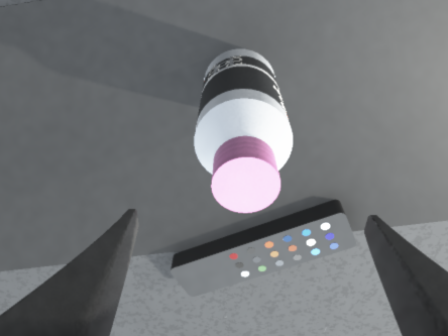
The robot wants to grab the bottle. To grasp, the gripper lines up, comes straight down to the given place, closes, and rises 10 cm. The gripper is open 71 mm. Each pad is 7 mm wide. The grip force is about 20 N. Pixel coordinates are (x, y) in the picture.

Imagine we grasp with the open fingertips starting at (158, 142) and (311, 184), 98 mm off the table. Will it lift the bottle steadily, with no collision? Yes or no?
Yes
